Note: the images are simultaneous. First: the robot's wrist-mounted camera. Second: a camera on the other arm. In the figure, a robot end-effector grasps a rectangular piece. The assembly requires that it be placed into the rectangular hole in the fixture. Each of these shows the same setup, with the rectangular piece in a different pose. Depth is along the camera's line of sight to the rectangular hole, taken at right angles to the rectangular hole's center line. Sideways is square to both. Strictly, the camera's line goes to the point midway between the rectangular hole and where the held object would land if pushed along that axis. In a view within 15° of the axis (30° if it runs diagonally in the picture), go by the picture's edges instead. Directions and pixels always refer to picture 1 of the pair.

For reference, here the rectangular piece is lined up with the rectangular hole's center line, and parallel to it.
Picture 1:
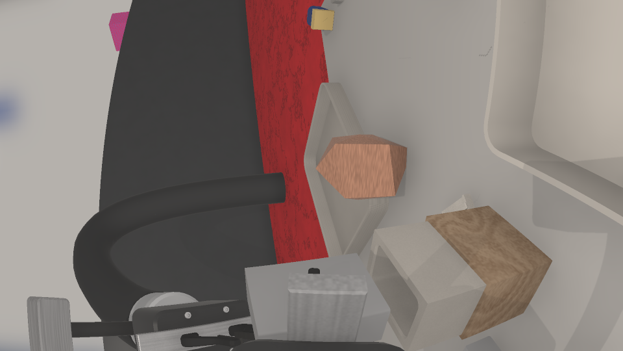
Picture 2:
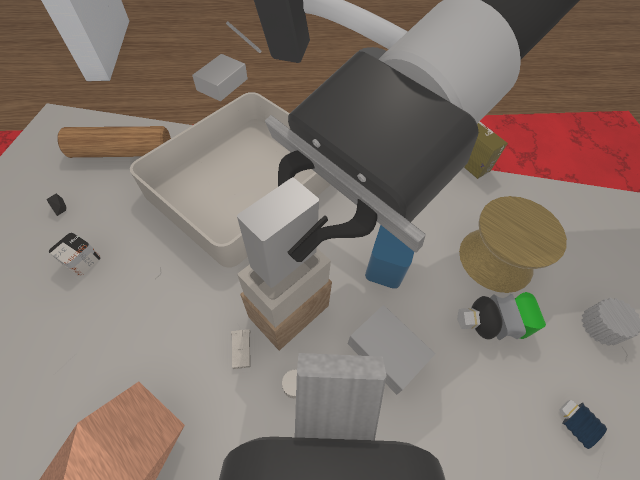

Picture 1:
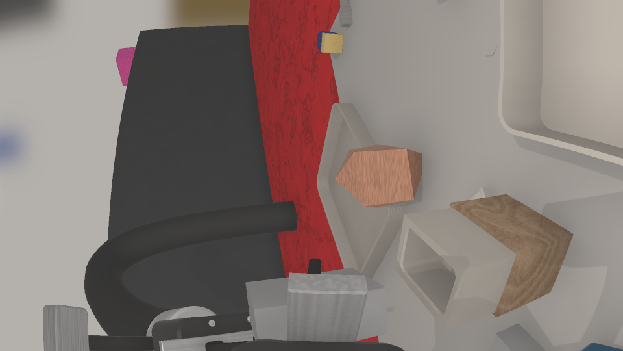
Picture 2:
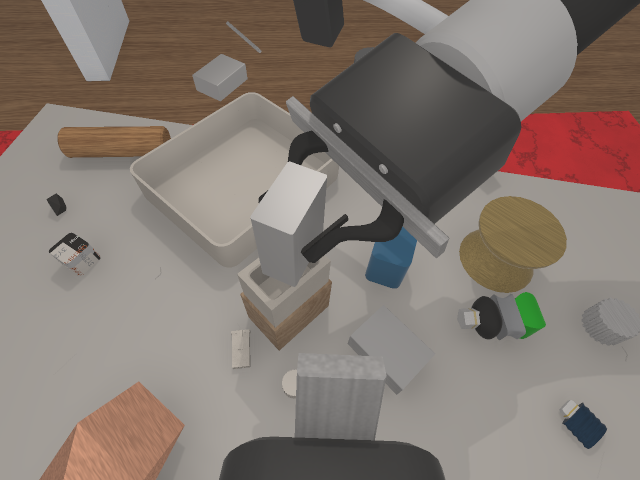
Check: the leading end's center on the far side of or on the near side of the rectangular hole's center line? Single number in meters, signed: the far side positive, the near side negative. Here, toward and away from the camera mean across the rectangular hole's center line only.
0.0059
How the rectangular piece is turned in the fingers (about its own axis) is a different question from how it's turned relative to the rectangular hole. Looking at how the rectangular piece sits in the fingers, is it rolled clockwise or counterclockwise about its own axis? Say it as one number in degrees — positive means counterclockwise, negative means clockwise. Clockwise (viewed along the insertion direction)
28.3
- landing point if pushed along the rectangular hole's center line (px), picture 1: (421, 285)
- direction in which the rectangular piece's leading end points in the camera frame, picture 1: [0.96, -0.07, 0.26]
